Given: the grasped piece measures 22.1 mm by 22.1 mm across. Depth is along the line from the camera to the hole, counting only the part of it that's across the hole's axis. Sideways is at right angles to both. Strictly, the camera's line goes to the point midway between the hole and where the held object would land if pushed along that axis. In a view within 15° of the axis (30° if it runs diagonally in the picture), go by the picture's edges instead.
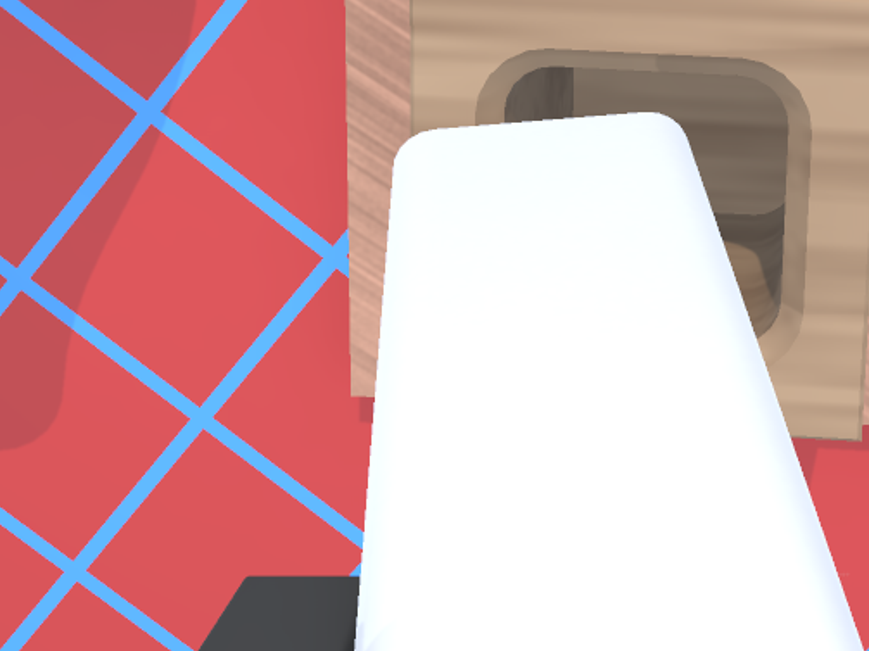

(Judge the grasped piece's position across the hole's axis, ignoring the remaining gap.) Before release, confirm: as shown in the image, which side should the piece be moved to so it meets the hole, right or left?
Right
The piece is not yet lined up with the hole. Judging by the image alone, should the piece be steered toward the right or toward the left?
Toward the right
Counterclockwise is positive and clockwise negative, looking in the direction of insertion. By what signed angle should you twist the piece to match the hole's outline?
-3°
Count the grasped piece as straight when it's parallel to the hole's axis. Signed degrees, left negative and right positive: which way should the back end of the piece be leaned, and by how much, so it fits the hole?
-16°
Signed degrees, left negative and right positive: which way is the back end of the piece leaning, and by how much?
+16°
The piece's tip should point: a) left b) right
b
